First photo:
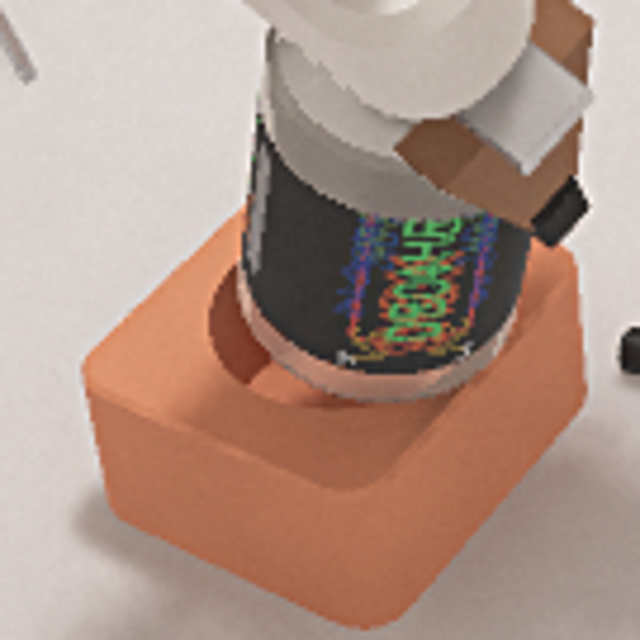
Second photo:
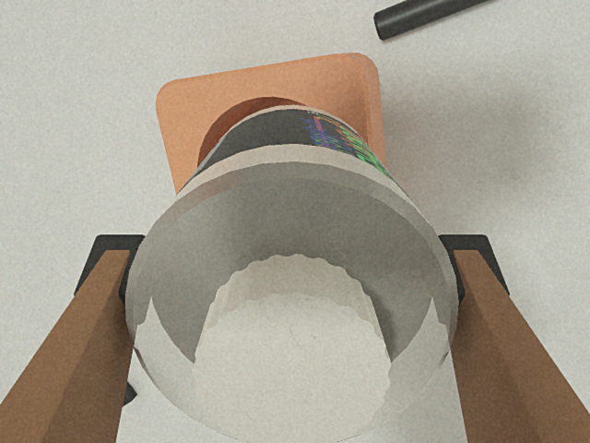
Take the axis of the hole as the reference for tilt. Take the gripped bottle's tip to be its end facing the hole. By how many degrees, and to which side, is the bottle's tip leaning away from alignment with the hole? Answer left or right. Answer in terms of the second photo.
16 degrees, left
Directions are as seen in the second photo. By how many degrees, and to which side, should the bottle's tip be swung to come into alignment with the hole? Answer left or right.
16 degrees, right
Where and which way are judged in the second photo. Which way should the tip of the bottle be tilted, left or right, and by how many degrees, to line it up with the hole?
Right, 16 degrees
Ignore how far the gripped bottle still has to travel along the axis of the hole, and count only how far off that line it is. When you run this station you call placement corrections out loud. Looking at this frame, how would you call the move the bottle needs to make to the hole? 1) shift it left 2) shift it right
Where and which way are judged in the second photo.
1
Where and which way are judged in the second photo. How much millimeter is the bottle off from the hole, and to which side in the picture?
9.8 mm to the right
